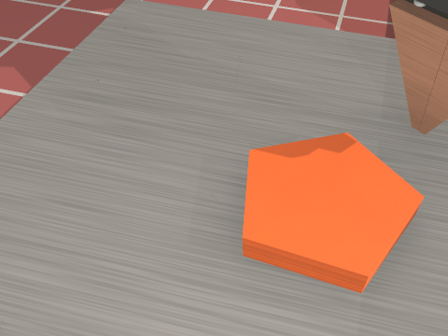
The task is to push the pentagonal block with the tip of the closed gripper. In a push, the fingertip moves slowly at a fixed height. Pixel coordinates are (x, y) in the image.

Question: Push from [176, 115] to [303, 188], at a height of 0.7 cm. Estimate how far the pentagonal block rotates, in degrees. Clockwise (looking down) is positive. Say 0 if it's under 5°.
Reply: 0
